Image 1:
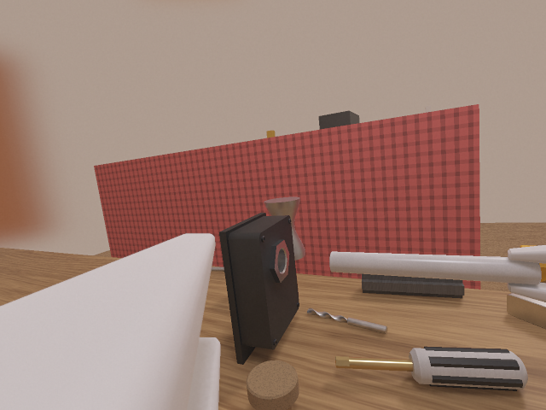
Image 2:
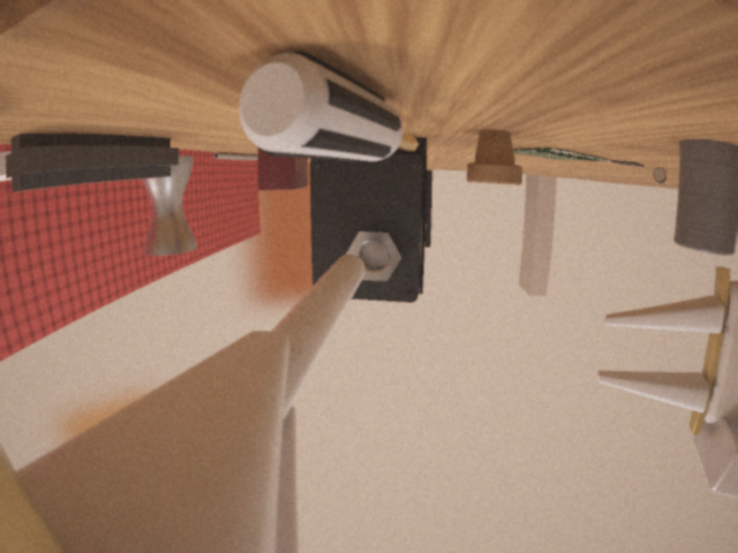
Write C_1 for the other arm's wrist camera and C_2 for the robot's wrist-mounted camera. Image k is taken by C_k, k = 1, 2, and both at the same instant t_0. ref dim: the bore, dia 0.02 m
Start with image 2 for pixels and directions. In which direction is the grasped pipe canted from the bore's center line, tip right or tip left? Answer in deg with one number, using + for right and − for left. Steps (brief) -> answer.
Tip at [350, 268]
50 mm back along its center line: [329, 297]
If it were straight, that would be at [324, 297]
The difference has a component of 5.0 px right
At about 2.29 px/mm, that's 5.0 / 2.29 = 2.2 mm
Its back end leans asin(2.2 / 50) = 3° that way, so its tip points left
=> -3
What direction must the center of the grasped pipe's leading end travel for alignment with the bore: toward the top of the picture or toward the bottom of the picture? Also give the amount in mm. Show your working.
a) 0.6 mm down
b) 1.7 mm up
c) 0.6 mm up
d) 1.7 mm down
Tip at [350, 268], bore at [373, 256]
Gap along the axis ≈ 41.5 mm
Pushed straight in, it lands at [364, 253]
Its miss has a component of 2.5 px toward the top of the picture
Scale that way ≈ 1.5 px/mm
Offset = 2.5 / 1.5 = 1.7 mm
=> d
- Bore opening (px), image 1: [282, 260]
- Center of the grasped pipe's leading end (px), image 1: [332, 261]
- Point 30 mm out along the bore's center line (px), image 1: [316, 261]
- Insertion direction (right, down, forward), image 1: [-0.92, 0.05, 0.39]
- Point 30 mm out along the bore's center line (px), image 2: [364, 267]
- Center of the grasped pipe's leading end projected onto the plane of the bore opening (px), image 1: [285, 260]
